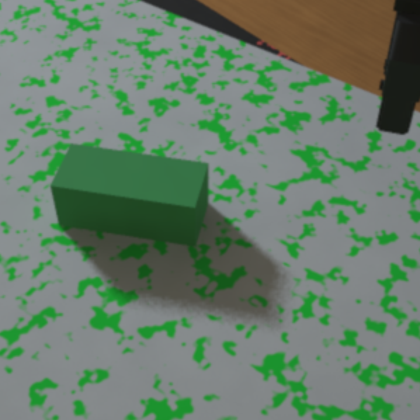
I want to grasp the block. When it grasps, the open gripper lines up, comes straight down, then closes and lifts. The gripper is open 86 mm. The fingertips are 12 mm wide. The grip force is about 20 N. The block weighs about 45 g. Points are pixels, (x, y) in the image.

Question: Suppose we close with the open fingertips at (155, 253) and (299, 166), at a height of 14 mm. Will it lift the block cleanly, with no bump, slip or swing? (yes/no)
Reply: no
